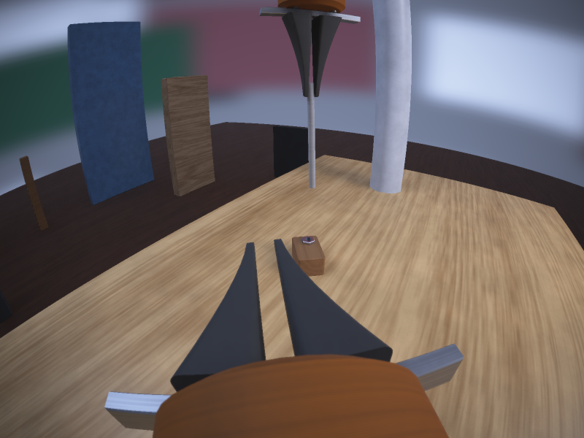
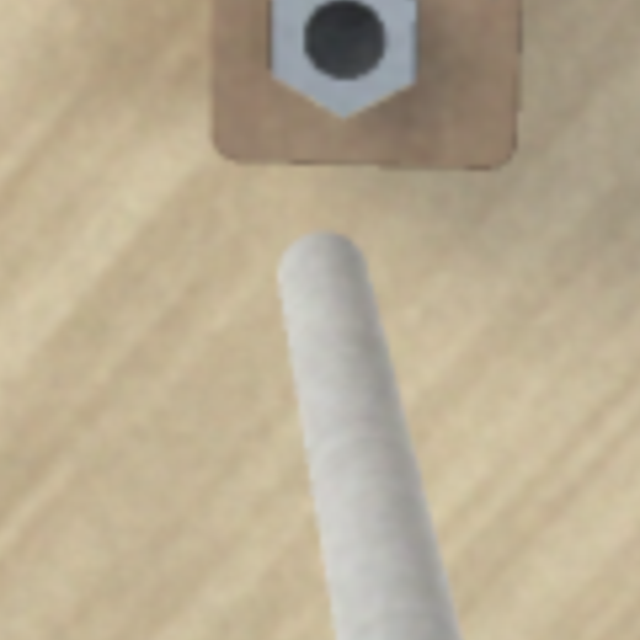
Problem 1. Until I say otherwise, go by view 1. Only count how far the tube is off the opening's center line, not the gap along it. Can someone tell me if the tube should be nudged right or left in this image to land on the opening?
It should be nudged left.
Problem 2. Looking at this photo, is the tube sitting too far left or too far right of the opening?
It's sitting too far right.
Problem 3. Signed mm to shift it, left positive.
2.5 mm
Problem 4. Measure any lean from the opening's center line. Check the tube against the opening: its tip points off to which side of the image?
Right
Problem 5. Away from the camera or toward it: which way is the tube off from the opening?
away
